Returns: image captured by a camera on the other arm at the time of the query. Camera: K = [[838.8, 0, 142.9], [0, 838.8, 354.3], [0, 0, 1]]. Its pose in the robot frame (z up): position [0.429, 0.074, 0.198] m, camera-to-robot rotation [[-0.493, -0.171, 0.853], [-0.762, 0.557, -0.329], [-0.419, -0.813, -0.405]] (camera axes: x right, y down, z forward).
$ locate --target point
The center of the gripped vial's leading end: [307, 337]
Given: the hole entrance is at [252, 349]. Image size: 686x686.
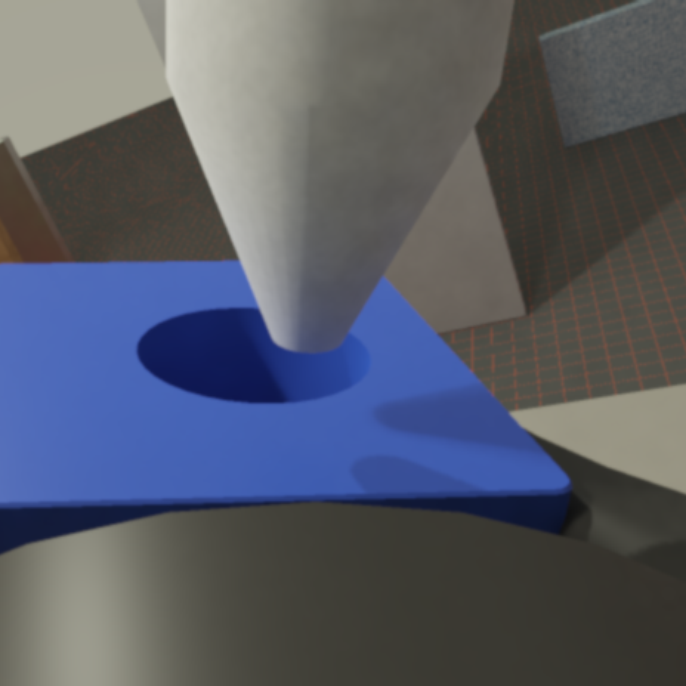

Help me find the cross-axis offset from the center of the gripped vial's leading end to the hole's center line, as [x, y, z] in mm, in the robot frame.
[14.4, -6.2, 0.6]

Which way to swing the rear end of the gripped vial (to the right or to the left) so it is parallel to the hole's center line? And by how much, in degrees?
0.6 degrees right

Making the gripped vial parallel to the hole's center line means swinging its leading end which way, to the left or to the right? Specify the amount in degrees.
0.6 degrees left

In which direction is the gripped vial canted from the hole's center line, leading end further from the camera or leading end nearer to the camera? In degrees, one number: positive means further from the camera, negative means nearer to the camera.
+2.3

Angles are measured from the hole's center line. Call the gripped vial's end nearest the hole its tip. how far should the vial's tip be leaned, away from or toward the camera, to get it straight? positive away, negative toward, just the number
-2.3°

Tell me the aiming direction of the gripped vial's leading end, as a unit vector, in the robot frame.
[0.22, 0.34, -0.91]

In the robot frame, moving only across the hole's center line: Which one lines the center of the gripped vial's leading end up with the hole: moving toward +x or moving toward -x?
+x

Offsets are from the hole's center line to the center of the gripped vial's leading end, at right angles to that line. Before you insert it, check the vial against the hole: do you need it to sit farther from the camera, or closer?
Farther

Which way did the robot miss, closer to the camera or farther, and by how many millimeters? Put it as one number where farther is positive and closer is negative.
-14.8 mm
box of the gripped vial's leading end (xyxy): [271, 323, 342, 353]
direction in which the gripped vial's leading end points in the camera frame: [0.02, 0.89, 0.45]
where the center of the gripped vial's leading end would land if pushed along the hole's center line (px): [299, 418]
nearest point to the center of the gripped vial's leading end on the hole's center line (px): [256, 279]
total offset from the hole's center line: 1.57 cm
